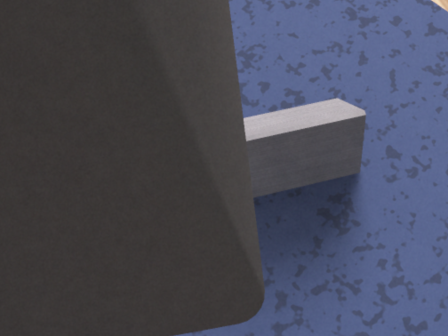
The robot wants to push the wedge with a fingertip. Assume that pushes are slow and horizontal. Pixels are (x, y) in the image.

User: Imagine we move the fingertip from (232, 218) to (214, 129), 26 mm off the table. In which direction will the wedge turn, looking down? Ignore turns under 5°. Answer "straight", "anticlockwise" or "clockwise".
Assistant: clockwise
